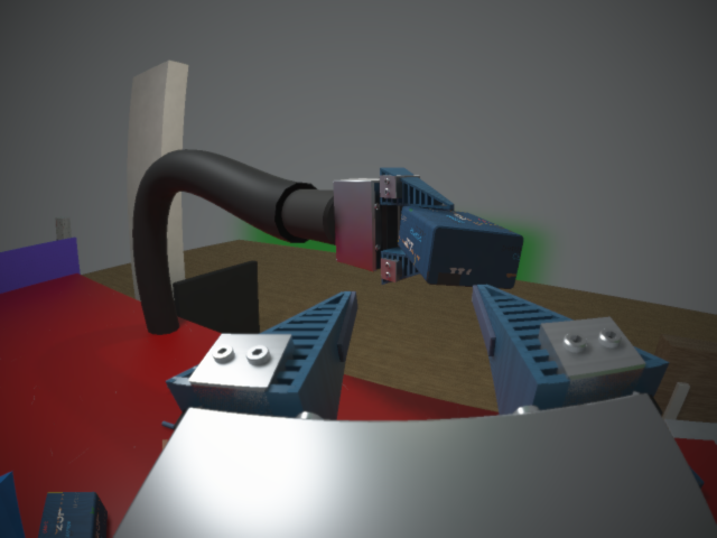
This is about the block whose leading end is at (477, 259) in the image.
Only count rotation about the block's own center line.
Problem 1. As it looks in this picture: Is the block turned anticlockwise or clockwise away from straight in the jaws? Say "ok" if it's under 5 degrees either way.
clockwise
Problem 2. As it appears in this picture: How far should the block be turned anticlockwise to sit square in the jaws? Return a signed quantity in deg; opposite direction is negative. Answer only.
7
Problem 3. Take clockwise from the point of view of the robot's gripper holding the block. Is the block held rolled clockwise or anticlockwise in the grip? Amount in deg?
anticlockwise, 7 degrees
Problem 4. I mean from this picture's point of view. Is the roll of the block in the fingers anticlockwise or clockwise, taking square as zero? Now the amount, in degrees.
clockwise, 7 degrees
